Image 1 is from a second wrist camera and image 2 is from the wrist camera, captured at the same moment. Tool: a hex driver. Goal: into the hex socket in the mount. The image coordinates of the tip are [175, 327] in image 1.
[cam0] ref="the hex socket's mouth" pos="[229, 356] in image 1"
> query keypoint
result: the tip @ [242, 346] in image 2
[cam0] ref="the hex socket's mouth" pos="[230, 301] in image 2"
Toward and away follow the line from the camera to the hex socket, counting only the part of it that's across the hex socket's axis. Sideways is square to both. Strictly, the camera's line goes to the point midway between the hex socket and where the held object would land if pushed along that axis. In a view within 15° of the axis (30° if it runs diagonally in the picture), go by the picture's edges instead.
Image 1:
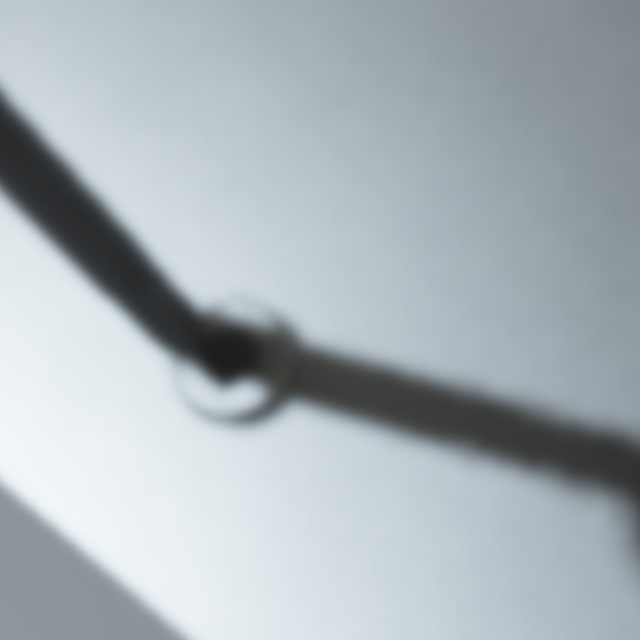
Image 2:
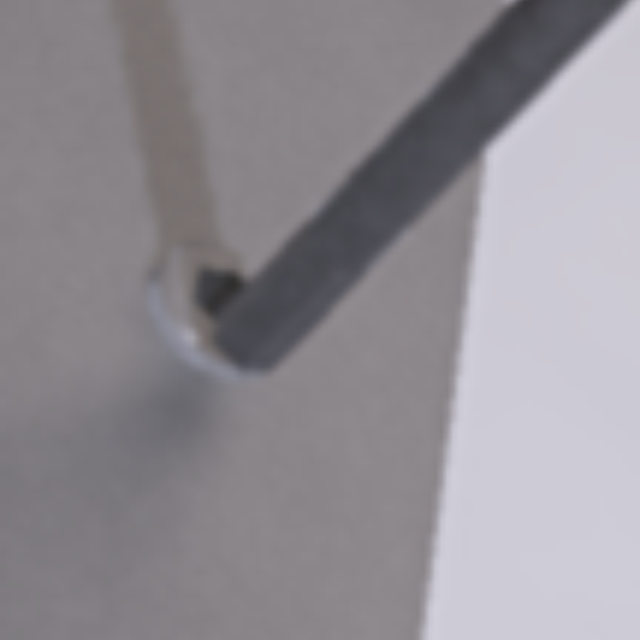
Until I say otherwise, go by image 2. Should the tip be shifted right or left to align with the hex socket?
Left
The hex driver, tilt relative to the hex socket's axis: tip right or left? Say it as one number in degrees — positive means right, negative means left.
1
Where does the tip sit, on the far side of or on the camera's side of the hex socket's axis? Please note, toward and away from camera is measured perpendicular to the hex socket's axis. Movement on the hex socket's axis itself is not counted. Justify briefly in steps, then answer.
Image 2: tip at [242, 346], hex socket at [230, 301]
Image 1: tip at [175, 327], hex socket at [229, 356]
Let g be the gap along the axis, d the offset away from image 2's camera, and s the offset to the right in image 2
s ≈ 2.1 mm
In image 2 it looks -1.3 mm out along the axis: 0.74 g + 0.67 d - 0.01 s = -1.3
In image 1 it looks 3.7 mm out along the axis: 0.44 g - 0.86 d + 0.25 s = 3.7
Solving: g = 1.1 mm, d = -3.1 mm
=> Camera's side
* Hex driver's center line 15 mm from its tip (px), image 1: [95, 242]
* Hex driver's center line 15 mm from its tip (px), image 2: [396, 184]
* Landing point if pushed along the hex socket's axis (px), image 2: [231, 357]
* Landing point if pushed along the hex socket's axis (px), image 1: [180, 332]
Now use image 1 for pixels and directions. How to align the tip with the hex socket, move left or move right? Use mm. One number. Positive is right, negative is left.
3.1
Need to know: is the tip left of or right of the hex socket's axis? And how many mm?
3.1 mm left
